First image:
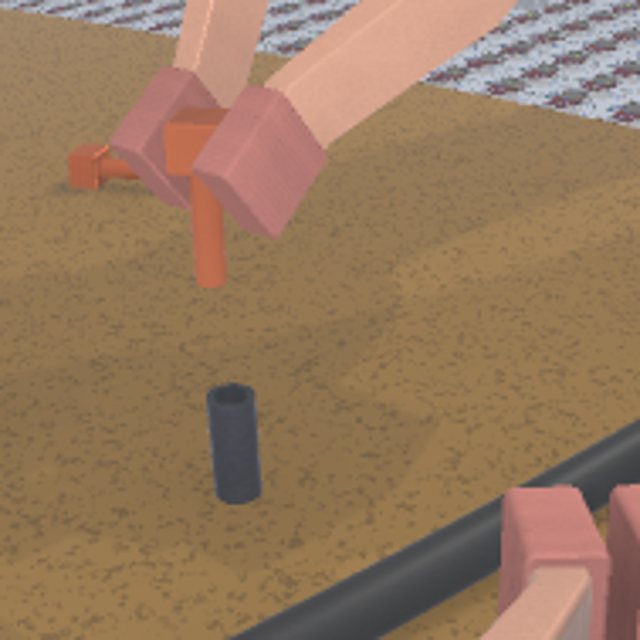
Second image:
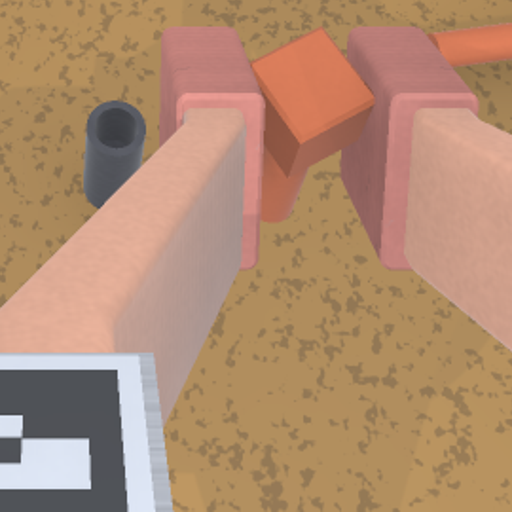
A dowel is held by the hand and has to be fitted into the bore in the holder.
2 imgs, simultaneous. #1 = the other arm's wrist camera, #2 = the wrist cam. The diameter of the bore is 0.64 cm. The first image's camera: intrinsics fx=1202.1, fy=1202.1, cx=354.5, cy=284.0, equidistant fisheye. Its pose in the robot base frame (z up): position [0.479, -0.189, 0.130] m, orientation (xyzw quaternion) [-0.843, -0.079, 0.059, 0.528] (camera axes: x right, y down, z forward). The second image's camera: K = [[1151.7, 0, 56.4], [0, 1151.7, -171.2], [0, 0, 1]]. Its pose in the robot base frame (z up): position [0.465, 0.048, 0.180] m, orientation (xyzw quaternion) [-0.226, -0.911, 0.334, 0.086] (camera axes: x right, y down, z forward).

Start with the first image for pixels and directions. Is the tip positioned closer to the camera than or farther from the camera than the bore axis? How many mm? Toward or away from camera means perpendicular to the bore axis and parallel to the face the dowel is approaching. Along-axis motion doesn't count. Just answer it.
24.8 mm farther
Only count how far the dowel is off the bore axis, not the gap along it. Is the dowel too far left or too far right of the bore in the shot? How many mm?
Left, 1.8 mm
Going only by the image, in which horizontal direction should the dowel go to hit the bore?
Rightward
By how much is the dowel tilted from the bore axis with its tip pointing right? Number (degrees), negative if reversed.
0
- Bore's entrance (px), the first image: (230, 395)
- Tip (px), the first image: (211, 280)
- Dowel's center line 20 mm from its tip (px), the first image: (205, 182)
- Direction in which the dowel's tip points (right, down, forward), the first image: [0.01, 0.90, 0.44]
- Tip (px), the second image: (270, 200)
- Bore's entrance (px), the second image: (116, 128)
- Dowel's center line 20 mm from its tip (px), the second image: (293, 133)
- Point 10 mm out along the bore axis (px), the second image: (119, 96)
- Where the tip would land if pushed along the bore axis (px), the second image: (258, 232)
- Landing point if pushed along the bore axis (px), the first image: (215, 331)
